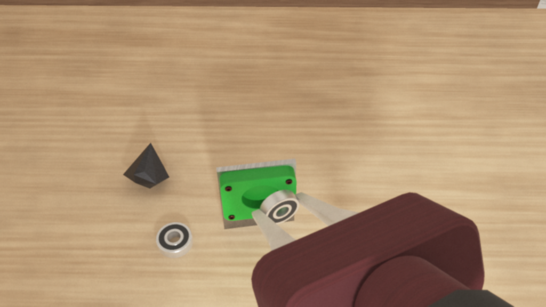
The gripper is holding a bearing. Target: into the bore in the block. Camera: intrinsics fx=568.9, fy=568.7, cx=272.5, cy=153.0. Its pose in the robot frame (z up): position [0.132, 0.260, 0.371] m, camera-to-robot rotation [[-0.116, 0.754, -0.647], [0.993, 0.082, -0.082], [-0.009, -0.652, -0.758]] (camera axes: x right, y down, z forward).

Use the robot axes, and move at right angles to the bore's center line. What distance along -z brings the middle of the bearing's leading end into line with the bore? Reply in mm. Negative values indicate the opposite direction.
0.7
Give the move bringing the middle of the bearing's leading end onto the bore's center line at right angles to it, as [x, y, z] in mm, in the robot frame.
[2.7, -10.2, -0.7]
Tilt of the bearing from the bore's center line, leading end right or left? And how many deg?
left, 18.2°
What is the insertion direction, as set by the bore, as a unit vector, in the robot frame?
[-0.97, -0.25, 0.00]
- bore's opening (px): (260, 197)
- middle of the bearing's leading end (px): (277, 203)
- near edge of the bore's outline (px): (258, 186)
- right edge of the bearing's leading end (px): (294, 195)
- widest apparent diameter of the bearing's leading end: 38 px
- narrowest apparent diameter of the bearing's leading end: 20 px
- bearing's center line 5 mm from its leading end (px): (280, 208)
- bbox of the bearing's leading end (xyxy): [259, 189, 294, 216]
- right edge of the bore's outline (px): (279, 194)
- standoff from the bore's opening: 6.8 mm
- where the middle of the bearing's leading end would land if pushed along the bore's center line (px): (275, 195)
